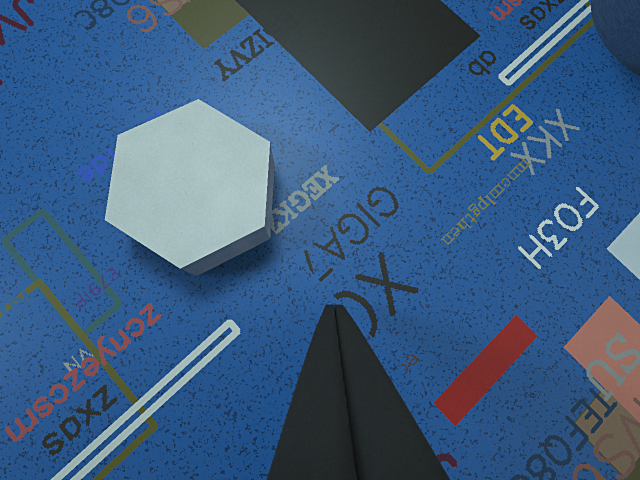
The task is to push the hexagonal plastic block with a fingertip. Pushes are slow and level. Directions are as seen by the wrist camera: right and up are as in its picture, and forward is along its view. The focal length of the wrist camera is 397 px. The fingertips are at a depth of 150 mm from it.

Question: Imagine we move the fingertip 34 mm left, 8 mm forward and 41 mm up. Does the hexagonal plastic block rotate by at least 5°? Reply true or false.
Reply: true
